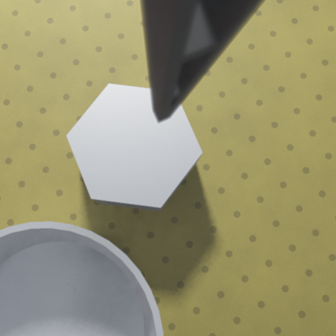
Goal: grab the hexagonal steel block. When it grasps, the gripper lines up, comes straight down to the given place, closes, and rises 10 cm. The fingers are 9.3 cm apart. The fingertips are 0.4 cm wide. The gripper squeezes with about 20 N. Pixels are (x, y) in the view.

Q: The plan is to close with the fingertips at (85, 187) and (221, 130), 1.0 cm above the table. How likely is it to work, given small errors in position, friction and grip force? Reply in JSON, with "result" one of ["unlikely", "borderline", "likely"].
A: {"result": "likely"}
